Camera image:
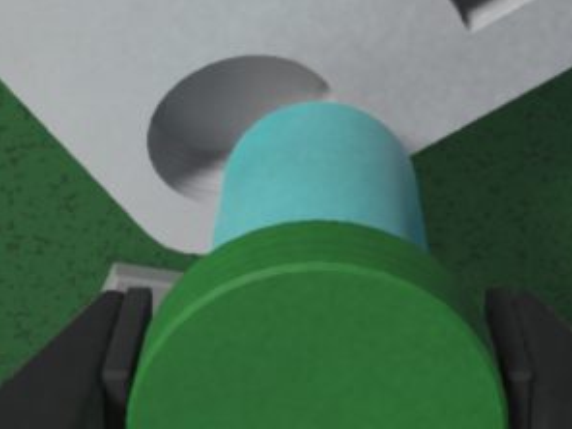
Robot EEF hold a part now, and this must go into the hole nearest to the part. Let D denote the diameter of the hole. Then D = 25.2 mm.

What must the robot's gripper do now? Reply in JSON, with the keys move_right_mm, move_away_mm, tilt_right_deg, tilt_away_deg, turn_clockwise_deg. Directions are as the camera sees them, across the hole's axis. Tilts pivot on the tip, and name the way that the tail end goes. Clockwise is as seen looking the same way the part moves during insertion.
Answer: {"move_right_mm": -7.1, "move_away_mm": -1.3, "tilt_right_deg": 7, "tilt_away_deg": 20, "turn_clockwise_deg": 0}

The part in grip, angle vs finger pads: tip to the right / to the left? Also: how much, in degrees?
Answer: 0 degrees

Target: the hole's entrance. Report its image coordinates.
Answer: (245, 133)

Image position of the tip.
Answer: (319, 192)

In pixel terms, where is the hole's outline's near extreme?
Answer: (224, 59)

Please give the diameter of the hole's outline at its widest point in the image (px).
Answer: 196

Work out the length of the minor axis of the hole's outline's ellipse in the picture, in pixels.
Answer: 148

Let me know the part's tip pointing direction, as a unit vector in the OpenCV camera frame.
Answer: [-0.01, -0.26, 0.97]

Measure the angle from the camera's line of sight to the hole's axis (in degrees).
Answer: 41

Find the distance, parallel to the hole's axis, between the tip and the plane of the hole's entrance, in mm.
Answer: 13 mm

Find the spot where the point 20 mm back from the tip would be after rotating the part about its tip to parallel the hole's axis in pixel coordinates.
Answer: (355, 317)

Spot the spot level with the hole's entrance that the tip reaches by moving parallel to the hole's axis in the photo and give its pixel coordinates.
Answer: (300, 127)
